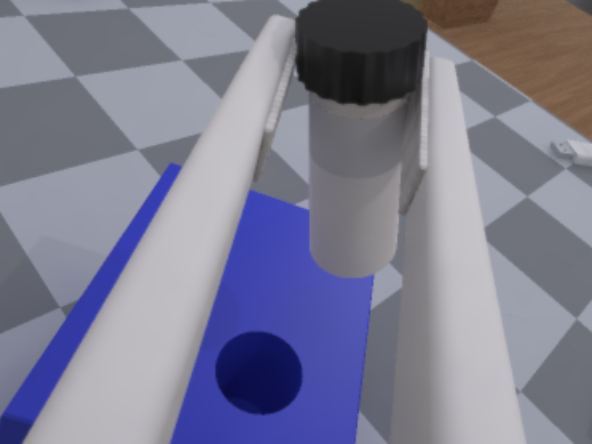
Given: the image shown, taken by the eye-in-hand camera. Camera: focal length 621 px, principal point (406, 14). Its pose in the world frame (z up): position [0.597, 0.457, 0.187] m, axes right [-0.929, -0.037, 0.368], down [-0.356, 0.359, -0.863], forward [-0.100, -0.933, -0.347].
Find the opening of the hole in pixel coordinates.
(260, 370)
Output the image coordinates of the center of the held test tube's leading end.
(353, 245)
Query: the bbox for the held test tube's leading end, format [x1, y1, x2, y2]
[313, 216, 391, 277]
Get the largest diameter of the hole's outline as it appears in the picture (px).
88 px
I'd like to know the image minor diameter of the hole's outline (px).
82 px
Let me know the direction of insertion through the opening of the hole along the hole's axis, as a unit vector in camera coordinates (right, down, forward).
[-0.37, 0.86, 0.35]
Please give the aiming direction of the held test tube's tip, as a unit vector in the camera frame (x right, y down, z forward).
[-0.07, 0.89, 0.44]
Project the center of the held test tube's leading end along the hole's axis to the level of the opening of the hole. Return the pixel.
(303, 353)
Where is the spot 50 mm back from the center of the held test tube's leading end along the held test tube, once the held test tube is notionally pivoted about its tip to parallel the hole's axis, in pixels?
(437, 61)
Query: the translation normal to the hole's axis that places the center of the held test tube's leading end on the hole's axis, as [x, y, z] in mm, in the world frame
[9.2, 7.9, 0.0]
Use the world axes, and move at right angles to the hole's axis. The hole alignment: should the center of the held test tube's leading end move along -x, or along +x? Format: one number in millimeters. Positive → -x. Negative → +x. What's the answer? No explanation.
-9
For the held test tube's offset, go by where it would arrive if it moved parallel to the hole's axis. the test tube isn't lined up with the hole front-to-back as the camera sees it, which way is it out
back, away from the camera
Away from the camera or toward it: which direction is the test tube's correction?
Toward the camera.
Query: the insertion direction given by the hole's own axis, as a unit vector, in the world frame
[0.00, 0.00, -1.00]
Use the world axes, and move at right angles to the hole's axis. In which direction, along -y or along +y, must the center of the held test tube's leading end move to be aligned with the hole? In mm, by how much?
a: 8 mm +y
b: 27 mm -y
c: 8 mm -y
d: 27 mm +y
a
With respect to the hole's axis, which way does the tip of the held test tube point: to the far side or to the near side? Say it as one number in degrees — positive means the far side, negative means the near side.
8
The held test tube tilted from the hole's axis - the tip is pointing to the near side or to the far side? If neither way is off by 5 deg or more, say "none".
Far side
